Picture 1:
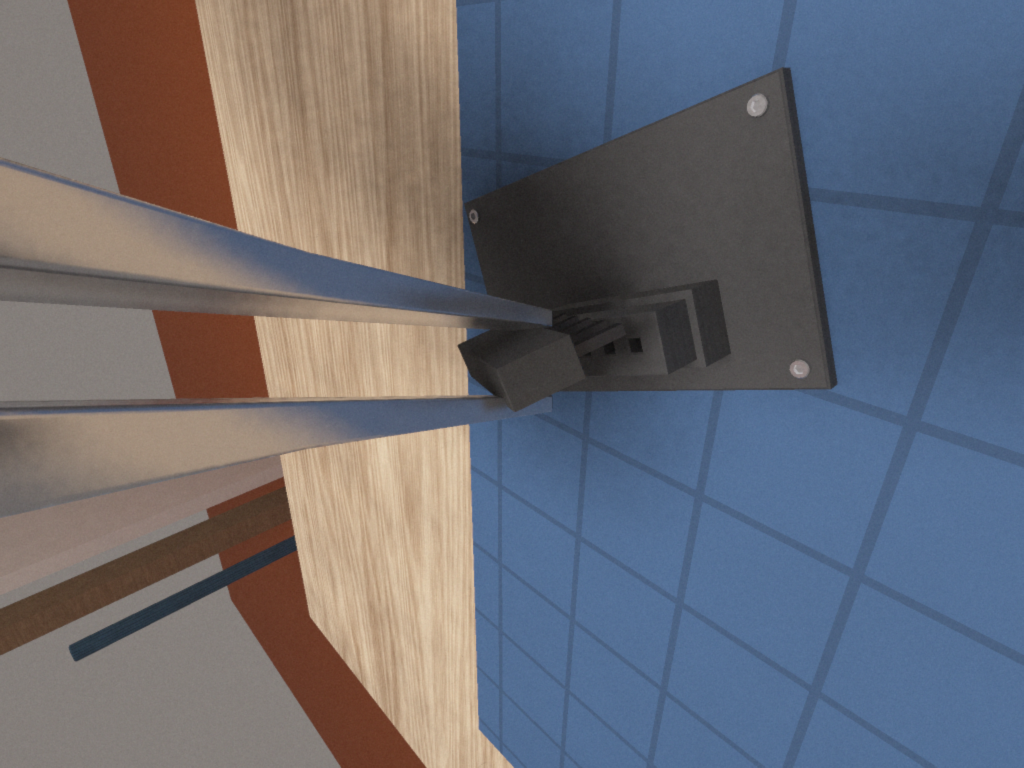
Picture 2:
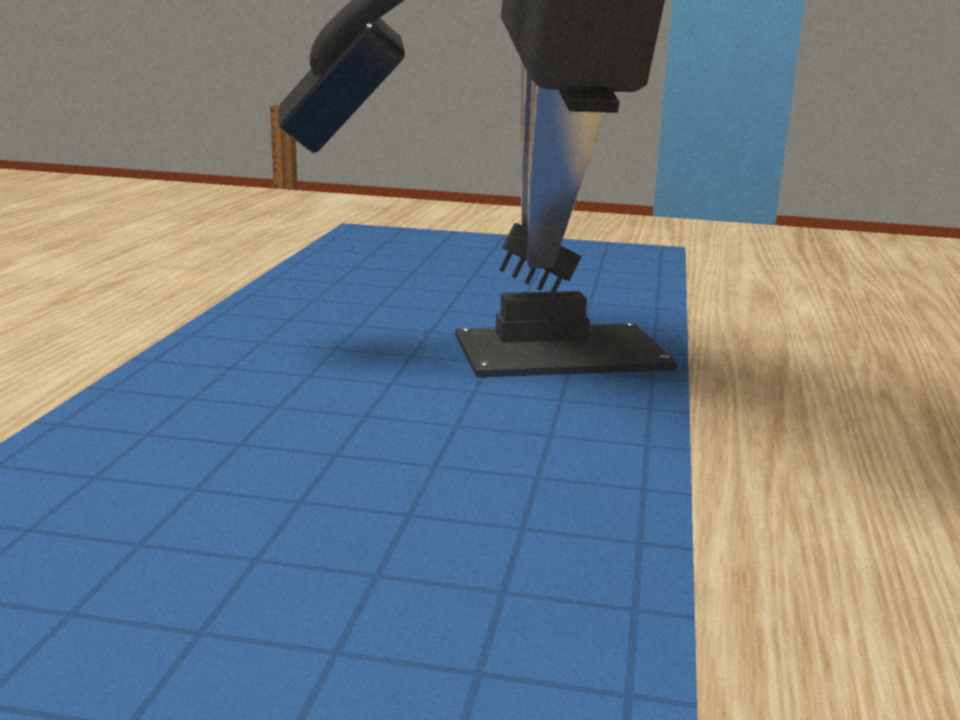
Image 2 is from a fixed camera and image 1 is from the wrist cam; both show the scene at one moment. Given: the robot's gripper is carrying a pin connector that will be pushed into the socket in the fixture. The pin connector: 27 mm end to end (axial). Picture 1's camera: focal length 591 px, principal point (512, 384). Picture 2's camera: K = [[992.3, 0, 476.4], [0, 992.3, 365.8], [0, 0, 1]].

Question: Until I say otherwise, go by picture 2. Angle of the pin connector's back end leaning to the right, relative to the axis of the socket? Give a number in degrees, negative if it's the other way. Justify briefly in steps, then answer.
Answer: Leading end at (526, 283)
10 mm back along its center line: (534, 267)
If it were straight, that would be at (527, 266)
The difference has a component of 7.3 px to the right
At about 1.82 px/mm, that's 7.3 / 1.82 = 4.0 mm
Its back end leans asin(4.0 / 10) = 24° that way, so its leading end points to the left
=> 24

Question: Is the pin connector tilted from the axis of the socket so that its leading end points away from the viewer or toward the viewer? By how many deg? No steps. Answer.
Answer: 17° toward

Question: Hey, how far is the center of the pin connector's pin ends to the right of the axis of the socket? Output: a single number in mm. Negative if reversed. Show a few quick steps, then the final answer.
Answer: Leading end at (526, 283), socket at (543, 295)
Gap along the axis ≈ 9.1 mm
Pushed straight in, it lands at (525, 299)
Its miss has a component of 18.2 px to the left
Scale that way ≈ 1.78 px/mm
Offset = 18.2 / 1.78 = 10.2 mm
=> -10.2

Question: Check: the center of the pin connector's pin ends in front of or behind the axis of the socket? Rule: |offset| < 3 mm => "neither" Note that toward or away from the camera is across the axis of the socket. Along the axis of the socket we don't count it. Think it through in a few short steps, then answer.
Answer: Picture 2: leading end at (526, 283), socket at (543, 295)
Picture 1: leading end at (590, 322), socket at (583, 349)
Let g be the gap along the axis, d the offset away from picture 2's camera, and s the offset to the right in picture 2
s ≈ -10.2 mm
In picture 2 it looks 5.7 mm out along the axis: 0.96 g + 0.28 d = 5.7
In picture 1 it looks -5.1 mm across the axis (down is positive): 0.89 d - 0.46 s = -5.1
Solving: g = 9.1 mm, d = -11.0 mm
=> in front
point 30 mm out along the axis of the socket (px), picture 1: (495, 386)
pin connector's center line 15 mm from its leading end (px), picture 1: (531, 350)
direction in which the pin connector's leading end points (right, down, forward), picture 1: [0.89, -0.43, 0.17]
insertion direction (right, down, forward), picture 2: [-0.03, 0.94, 0.35]
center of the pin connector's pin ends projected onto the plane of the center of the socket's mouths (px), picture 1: (615, 313)

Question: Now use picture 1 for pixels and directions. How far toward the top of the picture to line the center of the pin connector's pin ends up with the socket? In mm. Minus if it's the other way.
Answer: -5.4

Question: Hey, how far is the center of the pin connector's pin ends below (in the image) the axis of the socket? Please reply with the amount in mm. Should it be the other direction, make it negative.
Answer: -5.4
